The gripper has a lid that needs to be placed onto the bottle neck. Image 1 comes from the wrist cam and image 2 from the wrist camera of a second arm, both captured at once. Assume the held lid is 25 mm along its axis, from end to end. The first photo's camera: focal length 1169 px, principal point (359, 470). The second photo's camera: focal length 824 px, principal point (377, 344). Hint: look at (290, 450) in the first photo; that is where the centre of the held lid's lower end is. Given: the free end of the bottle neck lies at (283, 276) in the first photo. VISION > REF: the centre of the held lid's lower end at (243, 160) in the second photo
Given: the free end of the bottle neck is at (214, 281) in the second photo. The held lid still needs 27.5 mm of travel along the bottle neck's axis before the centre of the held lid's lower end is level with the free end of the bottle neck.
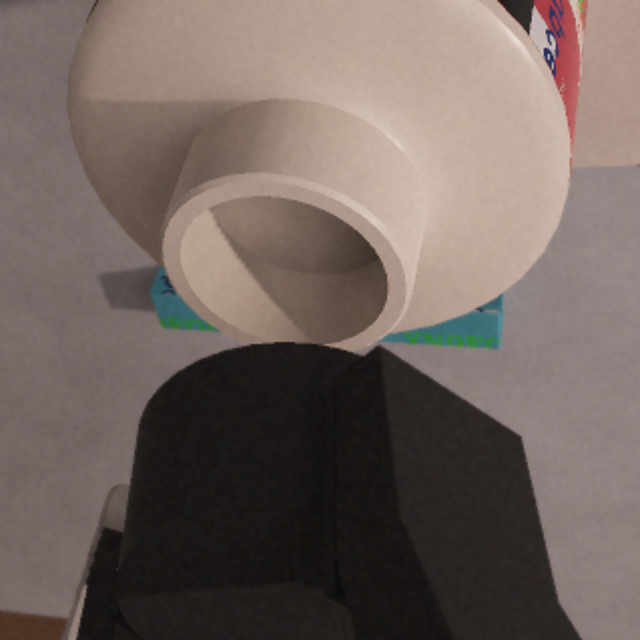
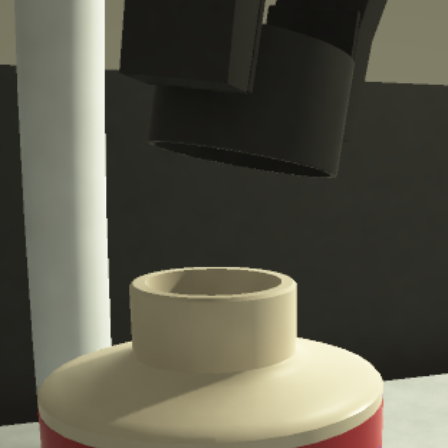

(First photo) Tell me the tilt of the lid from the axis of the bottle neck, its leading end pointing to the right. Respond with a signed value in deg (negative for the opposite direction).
-8.9
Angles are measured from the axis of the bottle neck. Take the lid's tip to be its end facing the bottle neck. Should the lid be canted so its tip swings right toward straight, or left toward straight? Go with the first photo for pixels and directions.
Right
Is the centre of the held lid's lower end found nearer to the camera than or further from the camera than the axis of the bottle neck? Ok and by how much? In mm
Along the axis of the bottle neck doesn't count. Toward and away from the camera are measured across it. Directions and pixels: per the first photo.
3 mm further
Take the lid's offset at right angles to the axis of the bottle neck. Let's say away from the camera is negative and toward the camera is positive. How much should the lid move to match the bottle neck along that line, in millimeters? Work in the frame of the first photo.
+3 mm
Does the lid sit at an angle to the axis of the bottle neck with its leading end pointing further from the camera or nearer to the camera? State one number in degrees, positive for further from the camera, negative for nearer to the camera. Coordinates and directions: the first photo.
8.0
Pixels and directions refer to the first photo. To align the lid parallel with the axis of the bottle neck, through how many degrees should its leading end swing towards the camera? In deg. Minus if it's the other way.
8.0
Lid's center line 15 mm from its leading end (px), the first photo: (288, 538)
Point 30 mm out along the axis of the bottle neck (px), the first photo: (237, 440)
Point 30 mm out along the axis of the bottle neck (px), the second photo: (210, 147)
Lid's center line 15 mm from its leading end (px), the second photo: (253, 91)
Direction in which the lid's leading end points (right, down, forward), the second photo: [-0.16, 0.98, 0.11]
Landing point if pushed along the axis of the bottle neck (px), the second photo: (245, 283)
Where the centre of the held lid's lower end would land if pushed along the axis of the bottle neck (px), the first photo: (327, 301)
